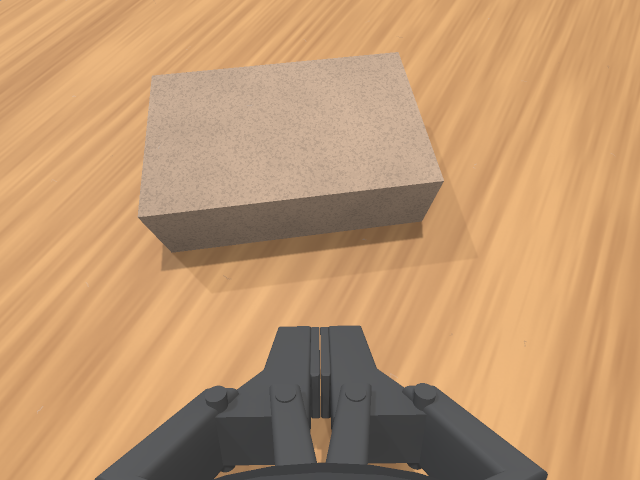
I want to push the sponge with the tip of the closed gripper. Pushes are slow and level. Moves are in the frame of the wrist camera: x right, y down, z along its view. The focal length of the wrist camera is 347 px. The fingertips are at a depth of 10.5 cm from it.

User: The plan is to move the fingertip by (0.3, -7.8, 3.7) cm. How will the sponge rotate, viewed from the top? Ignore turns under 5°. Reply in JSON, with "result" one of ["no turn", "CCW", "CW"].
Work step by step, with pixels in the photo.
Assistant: The push goes from (320, 346) to (326, 129).
In the photo, it goes mostly up.
The center of mass is at (288, 149). Projected to the push's height, it's at (286, 134).
The push's line passes right of the center of mass.
Pushing up, right of the center of mass, turns it counterclockwise.
Answer: {"result": "CCW"}

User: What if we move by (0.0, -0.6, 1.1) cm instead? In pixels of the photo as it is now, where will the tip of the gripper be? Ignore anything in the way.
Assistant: (320, 318)
